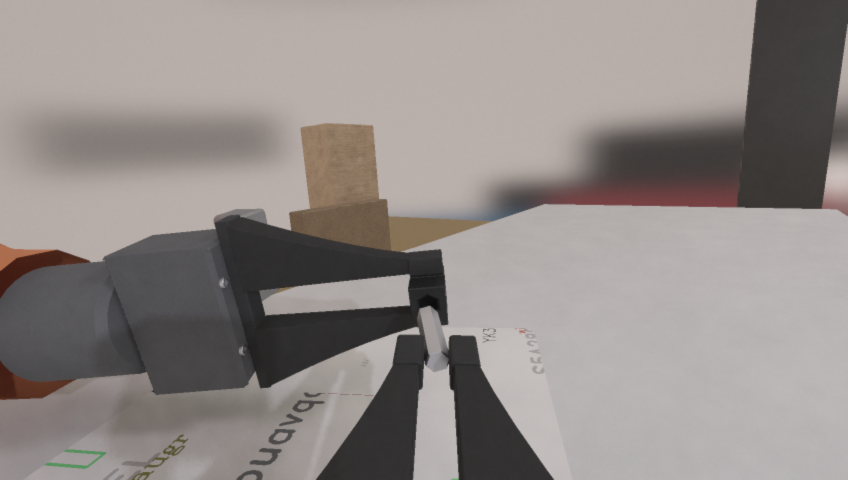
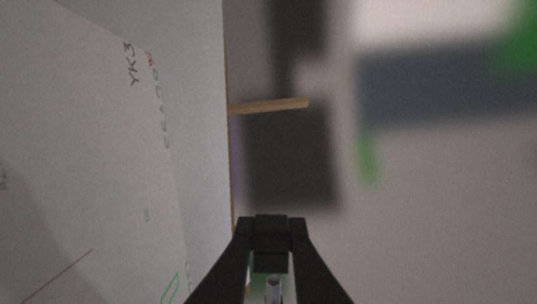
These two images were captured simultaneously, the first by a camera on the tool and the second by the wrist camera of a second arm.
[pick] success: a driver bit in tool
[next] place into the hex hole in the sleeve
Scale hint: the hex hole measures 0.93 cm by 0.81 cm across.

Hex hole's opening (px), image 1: (428, 306)
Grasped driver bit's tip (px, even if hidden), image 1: (427, 314)
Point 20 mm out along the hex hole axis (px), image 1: (427, 331)
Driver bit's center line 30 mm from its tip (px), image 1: (437, 358)
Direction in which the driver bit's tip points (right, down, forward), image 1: [-0.10, -0.30, 0.95]
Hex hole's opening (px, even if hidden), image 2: (270, 263)
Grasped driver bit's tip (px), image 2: (273, 280)
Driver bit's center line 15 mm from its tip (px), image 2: (273, 299)
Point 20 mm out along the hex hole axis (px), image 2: (270, 294)
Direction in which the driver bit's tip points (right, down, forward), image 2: [0.01, -0.92, -0.39]
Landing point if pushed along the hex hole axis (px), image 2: (274, 263)
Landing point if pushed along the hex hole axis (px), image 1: (427, 302)
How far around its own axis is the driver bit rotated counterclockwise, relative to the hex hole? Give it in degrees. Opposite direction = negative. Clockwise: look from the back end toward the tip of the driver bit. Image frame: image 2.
-21.3
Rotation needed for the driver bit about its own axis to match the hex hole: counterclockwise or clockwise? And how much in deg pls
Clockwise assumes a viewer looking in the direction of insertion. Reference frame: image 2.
Counterclockwise, 21.3°
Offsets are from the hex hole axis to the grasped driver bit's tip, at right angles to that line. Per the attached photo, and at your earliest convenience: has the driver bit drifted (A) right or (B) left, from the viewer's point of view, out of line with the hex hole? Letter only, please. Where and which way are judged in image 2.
A
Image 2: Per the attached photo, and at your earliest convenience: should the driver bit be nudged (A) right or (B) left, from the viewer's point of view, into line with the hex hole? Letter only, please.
B
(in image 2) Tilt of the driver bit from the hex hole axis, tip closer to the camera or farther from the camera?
Closer
